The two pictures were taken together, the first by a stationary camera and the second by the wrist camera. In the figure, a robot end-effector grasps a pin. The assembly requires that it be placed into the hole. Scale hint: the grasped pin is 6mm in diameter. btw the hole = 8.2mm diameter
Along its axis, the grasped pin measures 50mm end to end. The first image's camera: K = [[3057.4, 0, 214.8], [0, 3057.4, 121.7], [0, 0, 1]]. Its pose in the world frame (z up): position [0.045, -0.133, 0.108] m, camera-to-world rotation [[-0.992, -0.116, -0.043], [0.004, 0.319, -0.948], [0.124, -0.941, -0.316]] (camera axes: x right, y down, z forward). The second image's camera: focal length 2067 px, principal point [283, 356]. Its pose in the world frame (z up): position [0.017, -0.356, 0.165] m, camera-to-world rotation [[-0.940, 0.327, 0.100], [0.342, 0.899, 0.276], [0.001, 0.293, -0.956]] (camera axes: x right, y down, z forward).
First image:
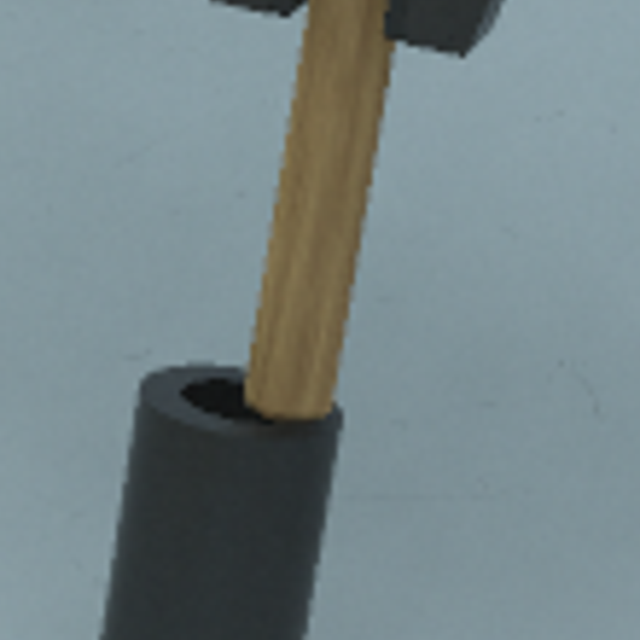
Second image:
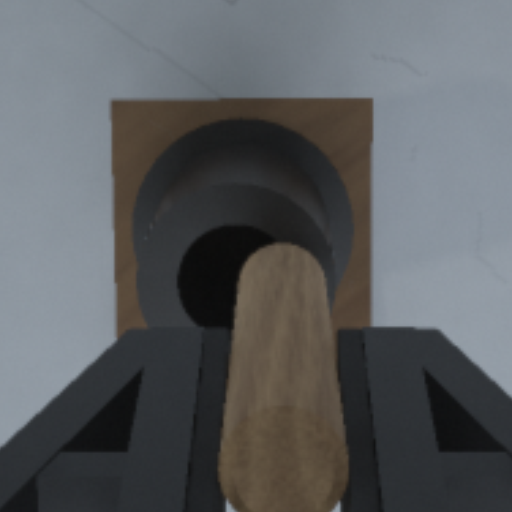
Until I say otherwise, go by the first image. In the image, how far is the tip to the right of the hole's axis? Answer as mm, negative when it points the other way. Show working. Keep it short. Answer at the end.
Tip at [285, 410], hole at [241, 400]
Gap along the axis ≈ 0.2 mm
Pushed straight in, it lands at [285, 413]
Its miss has a component of 45.6 px right
Scale that way ≈ 14.92 px/mm
Offset = 45.6 / 14.92 = 3.1 mm
Final answer: +3.1

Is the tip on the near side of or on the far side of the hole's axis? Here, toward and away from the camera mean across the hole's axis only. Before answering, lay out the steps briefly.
Tip at [285, 410], hole at [241, 400]
Gap along the axis ≈ 0.2 mm
Pushed straight in, it lands at [285, 413]
Its miss has a component of 4.7 px to the near side
Scale that way ≈ 4.88 px/mm
Offset = 4.7 / 4.88 = 1.0 mm
Final answer: Near side

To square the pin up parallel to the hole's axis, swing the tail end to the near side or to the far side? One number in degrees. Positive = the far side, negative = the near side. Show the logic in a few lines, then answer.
Tip at [285, 410]
20 mm back along its center line: [334, 123]
If it were straight, that would be at [333, 123]
The difference has a component of 0.5 px to the far side
At about 3.6 px/mm, that's 0.5 / 3.6 = 0.1 mm
Its tail end leans asin(0.1 / 20) = 0° that way
Final answer: 0

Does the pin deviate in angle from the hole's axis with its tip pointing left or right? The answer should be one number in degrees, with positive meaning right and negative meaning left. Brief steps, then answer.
Tip at [285, 410]
20 mm back along its center line: [334, 123]
If it were straight, that would be at [333, 123]
The difference has a component of 1.2 px right
At about 15.32 px/mm, that's 1.2 / 15.32 = 0.1 mm
Its tail end leans asin(0.1 / 20) = 0° that way
Final answer: 0
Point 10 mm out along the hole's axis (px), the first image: [264, 259]
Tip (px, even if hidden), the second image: [282, 284]
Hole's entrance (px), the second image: [236, 282]
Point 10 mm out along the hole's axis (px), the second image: [232, 310]
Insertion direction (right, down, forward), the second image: [0.00, -0.21, 0.98]
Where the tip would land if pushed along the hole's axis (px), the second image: [282, 284]
